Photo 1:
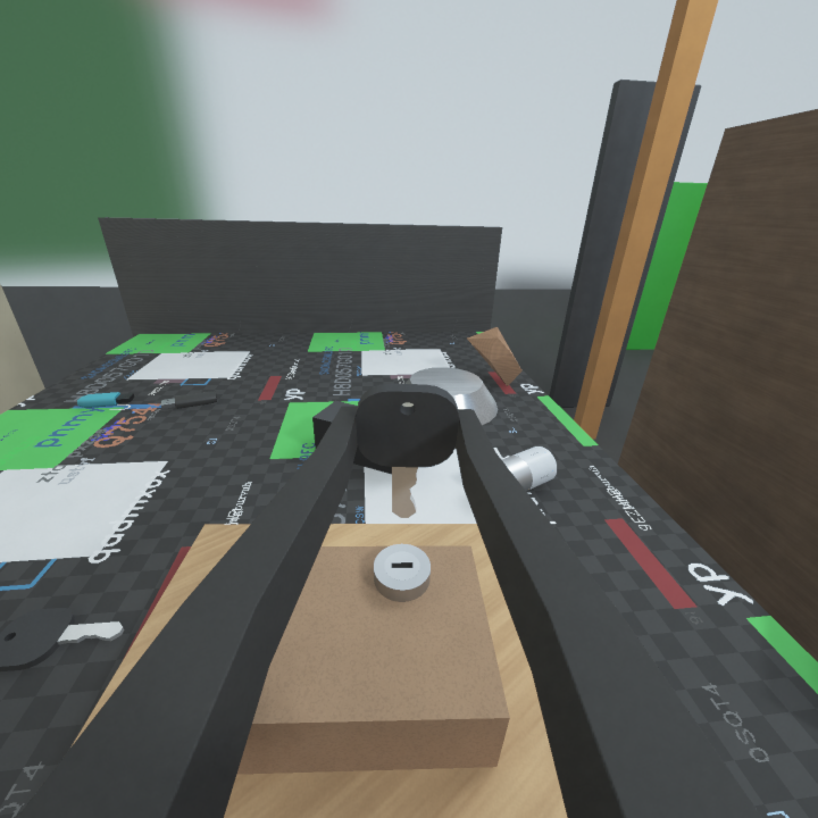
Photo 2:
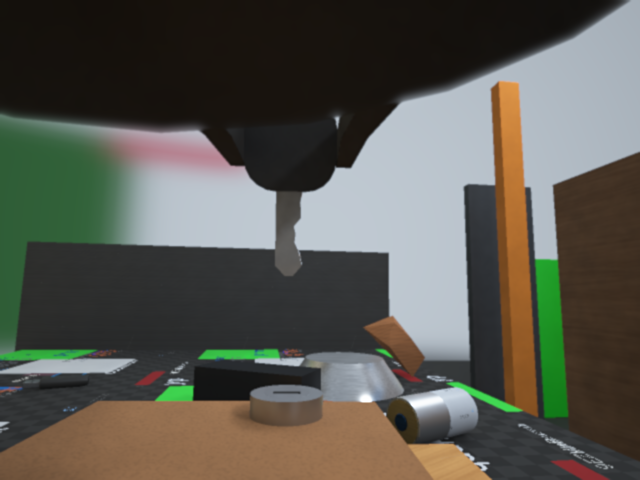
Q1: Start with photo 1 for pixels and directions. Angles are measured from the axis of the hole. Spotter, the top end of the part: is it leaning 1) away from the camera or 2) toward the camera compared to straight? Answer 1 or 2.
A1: 2

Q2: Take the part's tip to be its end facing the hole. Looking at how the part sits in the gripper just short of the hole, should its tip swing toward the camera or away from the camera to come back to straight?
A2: Its tip should swing 12° toward the camera.

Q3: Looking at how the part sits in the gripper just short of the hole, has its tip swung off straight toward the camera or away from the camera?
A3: Its tip has swung 12° away from the camera.

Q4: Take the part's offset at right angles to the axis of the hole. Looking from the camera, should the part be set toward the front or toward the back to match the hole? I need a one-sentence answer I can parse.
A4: It should be set toward the back.

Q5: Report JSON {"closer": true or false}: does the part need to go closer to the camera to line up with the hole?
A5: {"closer": false}
